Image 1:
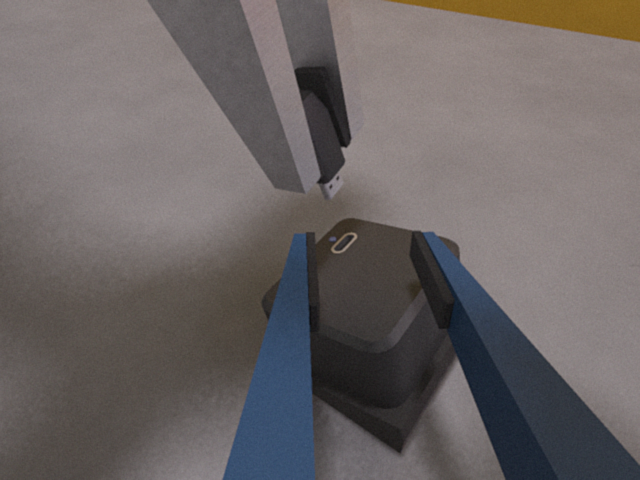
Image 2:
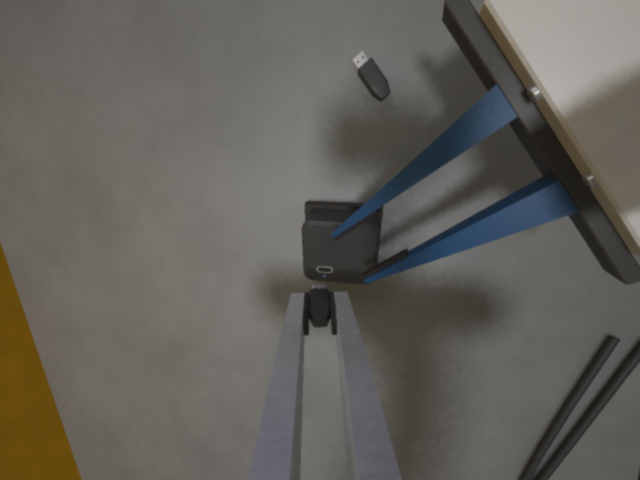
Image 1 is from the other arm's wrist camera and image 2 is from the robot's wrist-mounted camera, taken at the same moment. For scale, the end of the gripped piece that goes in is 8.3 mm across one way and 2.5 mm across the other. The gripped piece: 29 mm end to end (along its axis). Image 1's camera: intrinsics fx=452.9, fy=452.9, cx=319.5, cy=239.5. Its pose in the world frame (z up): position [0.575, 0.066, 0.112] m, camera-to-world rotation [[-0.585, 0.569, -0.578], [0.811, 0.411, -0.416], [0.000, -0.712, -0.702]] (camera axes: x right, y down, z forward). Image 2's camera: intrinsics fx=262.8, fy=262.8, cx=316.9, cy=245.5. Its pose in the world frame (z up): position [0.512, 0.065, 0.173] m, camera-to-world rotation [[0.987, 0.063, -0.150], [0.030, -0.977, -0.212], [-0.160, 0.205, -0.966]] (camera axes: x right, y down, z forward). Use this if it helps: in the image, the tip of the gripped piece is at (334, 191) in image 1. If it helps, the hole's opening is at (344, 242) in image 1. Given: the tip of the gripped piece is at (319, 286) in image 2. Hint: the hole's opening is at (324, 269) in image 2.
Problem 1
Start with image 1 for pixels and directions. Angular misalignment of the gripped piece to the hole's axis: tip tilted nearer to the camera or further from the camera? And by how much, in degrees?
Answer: 7.3° further

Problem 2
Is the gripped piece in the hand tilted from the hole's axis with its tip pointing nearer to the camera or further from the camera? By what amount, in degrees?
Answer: 7.3° further

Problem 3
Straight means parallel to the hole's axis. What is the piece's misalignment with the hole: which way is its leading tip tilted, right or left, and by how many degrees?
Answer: Right, 6.7 degrees

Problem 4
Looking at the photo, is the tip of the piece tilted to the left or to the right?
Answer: To the right.
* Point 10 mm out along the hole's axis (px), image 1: (337, 215)
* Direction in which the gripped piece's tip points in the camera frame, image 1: [0.32, 0.69, 0.65]
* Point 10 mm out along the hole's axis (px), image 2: (322, 278)
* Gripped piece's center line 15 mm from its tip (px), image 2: (319, 303)
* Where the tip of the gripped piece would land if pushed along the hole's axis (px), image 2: (323, 269)
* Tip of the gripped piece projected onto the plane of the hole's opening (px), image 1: (346, 241)
